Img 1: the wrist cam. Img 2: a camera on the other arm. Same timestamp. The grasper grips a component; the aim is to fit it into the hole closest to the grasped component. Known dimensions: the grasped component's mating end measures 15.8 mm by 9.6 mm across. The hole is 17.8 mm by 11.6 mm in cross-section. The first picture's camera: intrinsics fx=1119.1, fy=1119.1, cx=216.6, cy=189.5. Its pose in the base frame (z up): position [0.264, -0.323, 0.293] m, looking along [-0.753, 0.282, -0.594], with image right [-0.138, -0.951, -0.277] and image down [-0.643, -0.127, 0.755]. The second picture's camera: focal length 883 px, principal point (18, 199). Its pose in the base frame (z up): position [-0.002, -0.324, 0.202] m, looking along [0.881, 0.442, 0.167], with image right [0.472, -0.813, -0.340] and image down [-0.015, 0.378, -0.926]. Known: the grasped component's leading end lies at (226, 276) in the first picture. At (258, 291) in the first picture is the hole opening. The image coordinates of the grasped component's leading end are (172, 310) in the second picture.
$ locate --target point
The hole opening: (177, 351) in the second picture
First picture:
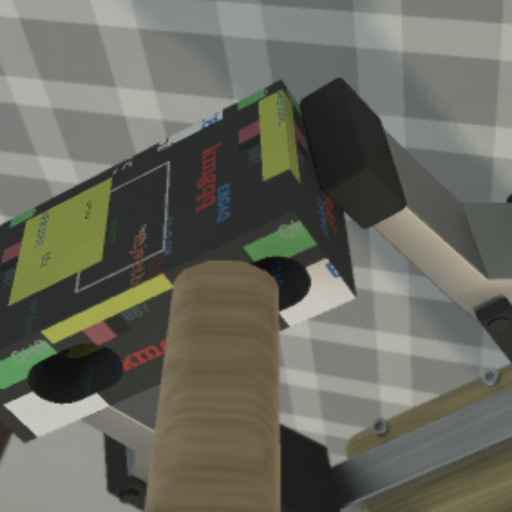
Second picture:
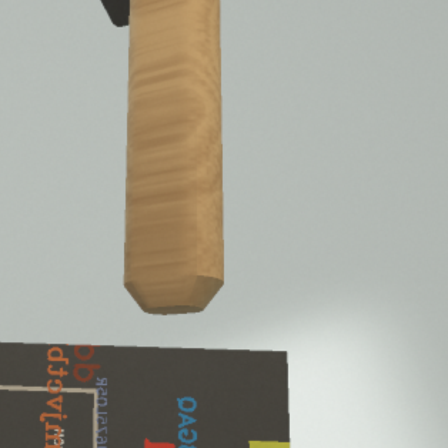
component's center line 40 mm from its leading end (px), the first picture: (215, 467)
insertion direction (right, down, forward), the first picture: [0.00, -0.60, 0.80]
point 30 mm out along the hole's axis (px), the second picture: (176, 142)
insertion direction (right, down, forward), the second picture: [-0.04, 0.98, -0.21]
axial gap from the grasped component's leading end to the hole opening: 6.7 mm
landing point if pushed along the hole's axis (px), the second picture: (172, 354)
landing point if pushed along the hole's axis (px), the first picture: (226, 248)
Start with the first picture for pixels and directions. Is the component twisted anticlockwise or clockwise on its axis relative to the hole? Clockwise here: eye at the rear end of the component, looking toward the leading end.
clockwise
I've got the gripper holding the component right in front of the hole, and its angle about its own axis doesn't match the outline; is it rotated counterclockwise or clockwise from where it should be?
It's rotated 32° clockwise from where it should be.
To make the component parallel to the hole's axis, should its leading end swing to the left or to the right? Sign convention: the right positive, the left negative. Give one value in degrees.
-2
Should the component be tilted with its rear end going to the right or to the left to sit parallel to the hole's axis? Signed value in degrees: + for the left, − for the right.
-2
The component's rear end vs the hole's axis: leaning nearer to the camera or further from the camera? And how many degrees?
nearer, 6 degrees
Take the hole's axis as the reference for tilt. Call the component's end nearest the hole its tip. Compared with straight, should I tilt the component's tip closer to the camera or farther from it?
Closer to the camera.
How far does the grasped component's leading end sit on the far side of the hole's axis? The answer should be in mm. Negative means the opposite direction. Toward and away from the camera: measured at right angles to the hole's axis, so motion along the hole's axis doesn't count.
-9.2
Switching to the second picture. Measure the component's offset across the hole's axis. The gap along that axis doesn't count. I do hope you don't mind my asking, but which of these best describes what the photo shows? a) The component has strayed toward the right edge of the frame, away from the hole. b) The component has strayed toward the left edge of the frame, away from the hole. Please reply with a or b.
b
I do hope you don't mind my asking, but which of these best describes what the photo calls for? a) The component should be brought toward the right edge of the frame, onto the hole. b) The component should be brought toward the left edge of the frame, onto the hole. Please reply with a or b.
a
